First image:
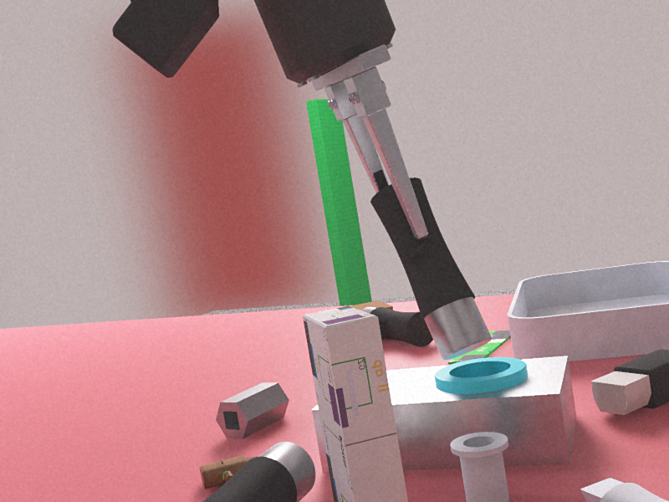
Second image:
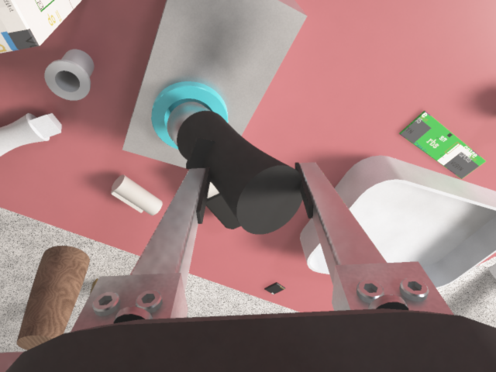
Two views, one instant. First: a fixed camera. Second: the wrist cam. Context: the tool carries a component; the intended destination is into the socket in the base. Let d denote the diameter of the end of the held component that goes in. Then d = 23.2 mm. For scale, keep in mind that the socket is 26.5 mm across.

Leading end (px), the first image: (467, 349)
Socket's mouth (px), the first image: (479, 369)
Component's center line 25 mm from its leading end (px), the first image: (443, 297)
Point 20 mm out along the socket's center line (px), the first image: (472, 323)
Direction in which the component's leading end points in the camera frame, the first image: [0.37, 0.89, -0.28]
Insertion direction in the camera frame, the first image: [0.16, 0.98, 0.07]
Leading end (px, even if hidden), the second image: (189, 124)
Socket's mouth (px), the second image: (190, 121)
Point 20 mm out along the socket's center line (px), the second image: (189, 143)
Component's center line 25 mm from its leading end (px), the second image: (208, 142)
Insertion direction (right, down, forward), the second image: [-0.11, -0.67, 0.73]
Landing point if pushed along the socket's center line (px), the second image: (189, 114)
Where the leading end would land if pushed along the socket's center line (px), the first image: (470, 370)
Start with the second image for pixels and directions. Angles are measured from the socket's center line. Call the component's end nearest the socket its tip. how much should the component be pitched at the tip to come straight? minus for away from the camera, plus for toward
+14°
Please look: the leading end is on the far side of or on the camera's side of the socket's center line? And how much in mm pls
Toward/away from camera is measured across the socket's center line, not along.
3.9 mm to the camera's side
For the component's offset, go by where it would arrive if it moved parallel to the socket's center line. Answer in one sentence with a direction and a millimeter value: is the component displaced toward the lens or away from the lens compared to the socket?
It is displaced 3.9 mm toward the lens.
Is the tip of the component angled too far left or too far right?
Too far left
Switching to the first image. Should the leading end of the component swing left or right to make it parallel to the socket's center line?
Left
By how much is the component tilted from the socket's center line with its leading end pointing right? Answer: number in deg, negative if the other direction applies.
+16
